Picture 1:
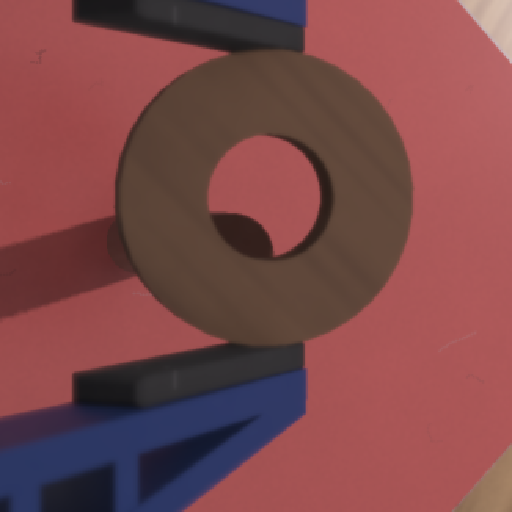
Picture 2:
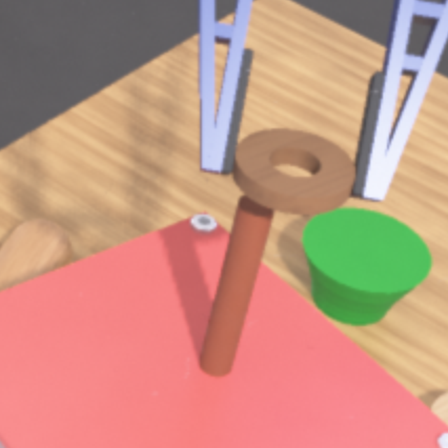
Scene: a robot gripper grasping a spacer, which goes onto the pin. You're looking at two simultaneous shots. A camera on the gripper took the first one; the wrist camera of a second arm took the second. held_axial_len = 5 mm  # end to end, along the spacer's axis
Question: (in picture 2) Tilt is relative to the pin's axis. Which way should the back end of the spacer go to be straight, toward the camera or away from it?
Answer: Toward the camera, by 2°.

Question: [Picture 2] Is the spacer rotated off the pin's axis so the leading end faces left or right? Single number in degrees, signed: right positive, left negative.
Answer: +1

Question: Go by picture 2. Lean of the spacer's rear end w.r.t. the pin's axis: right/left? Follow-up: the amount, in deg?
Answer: 1° left
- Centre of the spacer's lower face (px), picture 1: (260, 196)
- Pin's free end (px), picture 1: (231, 256)
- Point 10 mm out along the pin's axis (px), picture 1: (257, 261)
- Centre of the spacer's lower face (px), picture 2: (291, 180)
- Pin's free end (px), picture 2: (256, 204)
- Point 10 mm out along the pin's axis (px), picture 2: (266, 168)
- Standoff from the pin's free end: 9 mm
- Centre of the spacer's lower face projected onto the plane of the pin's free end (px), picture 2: (282, 210)
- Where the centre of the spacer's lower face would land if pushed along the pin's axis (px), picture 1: (237, 196)
